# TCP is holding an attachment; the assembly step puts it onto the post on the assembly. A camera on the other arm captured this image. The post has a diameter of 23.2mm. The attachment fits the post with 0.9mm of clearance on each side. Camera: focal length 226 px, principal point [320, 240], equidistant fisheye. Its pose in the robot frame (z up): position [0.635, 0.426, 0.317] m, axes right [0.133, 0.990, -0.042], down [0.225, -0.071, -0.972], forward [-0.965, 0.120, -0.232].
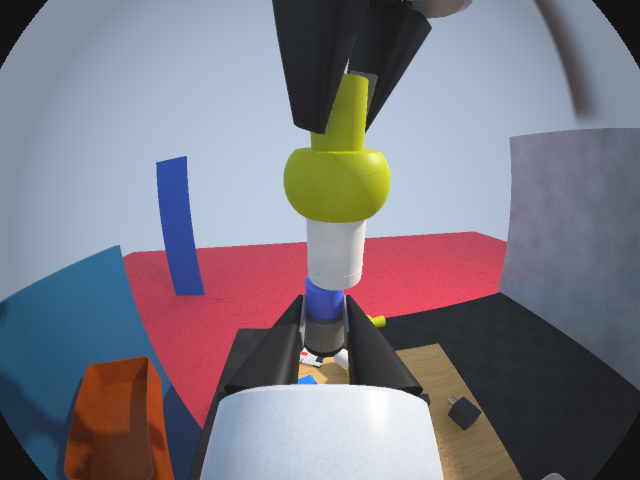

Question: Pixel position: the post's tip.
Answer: [324, 279]
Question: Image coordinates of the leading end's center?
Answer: [334, 273]
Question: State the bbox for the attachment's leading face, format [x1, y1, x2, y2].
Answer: [308, 259, 360, 291]
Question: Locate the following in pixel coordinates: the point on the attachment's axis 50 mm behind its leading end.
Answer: [336, 184]
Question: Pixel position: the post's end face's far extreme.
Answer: [325, 269]
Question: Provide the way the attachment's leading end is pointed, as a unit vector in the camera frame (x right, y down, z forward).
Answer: [0.01, 0.89, 0.46]
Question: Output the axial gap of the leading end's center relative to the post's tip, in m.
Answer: 0.0076 m
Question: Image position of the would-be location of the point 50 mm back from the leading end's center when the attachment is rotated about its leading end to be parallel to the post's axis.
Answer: [336, 184]
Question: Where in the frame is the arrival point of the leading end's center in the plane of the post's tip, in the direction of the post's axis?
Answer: [334, 284]
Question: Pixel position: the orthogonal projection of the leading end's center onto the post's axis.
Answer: [324, 269]
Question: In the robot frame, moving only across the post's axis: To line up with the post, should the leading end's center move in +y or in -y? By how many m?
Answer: -y, 0.0048 m
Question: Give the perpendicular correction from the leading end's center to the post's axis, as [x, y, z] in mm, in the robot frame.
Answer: [-5.3, -4.8, 1.3]
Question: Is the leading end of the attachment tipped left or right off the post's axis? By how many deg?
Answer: 0 deg
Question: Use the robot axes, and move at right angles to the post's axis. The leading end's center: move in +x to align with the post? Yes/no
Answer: No
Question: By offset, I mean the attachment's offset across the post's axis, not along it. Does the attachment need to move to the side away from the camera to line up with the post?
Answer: Yes
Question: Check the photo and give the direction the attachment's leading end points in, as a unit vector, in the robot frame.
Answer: [-0.25, 0.00, -0.97]
